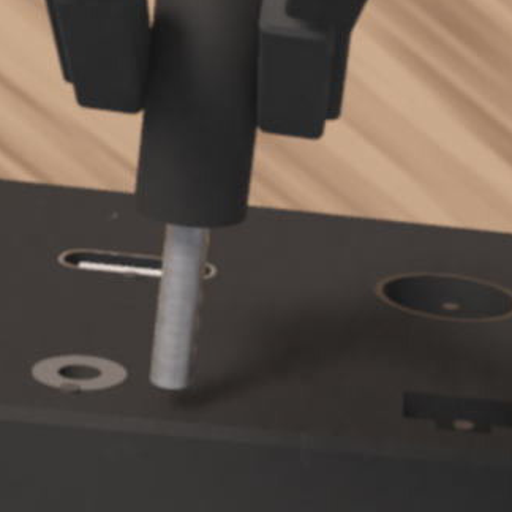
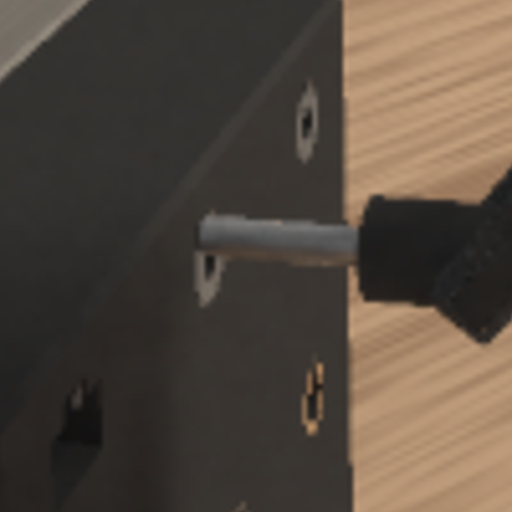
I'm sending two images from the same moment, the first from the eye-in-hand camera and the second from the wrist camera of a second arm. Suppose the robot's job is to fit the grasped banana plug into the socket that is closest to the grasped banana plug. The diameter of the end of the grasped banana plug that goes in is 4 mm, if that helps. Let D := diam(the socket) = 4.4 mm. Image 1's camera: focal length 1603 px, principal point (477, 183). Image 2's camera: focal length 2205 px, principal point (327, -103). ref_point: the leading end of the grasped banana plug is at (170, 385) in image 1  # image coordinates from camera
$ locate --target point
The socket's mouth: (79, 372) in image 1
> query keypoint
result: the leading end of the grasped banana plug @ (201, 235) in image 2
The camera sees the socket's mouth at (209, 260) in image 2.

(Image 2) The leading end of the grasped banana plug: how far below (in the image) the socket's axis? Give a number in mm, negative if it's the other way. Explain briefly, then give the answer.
Leading end at (201, 235), socket at (209, 260)
Gap along the axis ≈ 2.6 mm
Pushed straight in, it lands at (176, 233)
Its miss has a component of 23.6 px up in the image
Scale that way ≈ 9.68 px/mm
Offset = 23.6 / 9.68 = 2.4 mm
Final answer: -2.4

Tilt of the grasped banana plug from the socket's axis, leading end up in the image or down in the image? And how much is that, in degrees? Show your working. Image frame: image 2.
Leading end at (201, 235)
20 mm back along its center line: (390, 249)
If it were straight, that would be at (392, 253)
The difference has a component of 3.8 px up in the image
At about 10.19 px/mm, that's 3.8 / 10.19 = 0.4 mm
Its rear end leans asin(0.4 / 20) = 1° that way, so its leading end points down in the image
Final answer: Down, 1°

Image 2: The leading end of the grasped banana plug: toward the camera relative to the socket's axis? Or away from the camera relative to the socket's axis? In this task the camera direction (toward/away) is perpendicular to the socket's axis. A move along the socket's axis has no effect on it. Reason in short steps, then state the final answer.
Image 2: leading end at (201, 235), socket at (209, 260)
Image 1: leading end at (170, 385), socket at (79, 372)
Let g be the gap along the axis, d the offset away from image 2's camera, and s the offset downward in image 2
s ≈ -2.4 mm
In image 2 it looks -1.1 mm out along the axis: 0.96 g + 0.29 d = -1.1
In image 1 it looks 8.6 mm across the axis (right is positive): -0.81 d + 0.59 s = 8.6
Solving: g = 2.6 mm, d = -12.4 mm
Final answer: Toward

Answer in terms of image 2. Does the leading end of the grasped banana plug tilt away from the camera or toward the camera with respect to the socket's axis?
Away
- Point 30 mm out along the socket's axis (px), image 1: (99, 83)
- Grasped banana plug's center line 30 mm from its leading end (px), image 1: (204, 86)
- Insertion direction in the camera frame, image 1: [-0.12, 0.97, 0.23]
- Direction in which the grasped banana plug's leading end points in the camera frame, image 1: [-0.15, 0.95, 0.26]
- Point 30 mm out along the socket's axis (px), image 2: (485, 287)
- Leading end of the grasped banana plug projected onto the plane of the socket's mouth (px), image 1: (168, 410)
